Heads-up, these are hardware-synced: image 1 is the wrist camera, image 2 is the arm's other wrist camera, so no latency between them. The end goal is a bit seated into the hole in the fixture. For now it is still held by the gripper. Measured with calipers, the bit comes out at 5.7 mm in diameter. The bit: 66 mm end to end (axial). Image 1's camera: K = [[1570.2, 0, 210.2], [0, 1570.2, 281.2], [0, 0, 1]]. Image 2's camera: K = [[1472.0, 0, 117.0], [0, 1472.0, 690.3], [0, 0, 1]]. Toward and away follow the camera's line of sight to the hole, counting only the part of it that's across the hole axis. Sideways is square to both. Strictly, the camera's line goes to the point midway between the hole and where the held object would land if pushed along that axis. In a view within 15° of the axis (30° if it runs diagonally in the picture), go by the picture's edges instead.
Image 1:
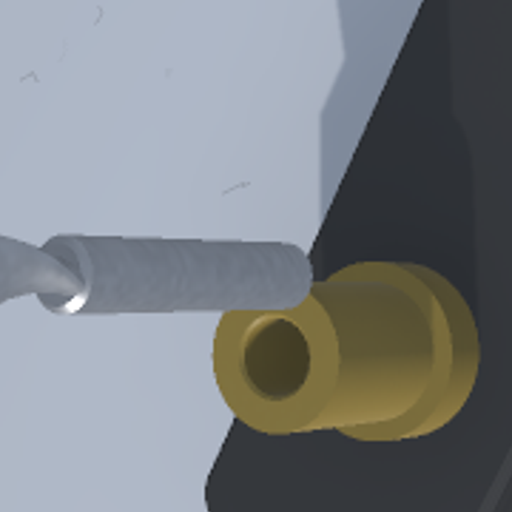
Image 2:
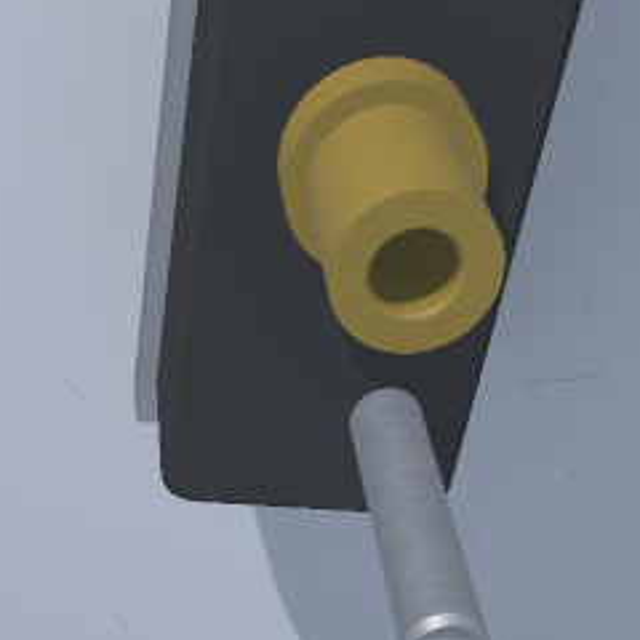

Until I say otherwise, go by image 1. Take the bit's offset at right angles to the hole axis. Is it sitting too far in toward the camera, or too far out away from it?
Too far in toward the camera
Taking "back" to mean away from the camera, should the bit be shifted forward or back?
back
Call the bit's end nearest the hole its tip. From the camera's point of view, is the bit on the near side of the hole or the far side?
The near side.
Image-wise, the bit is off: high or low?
High
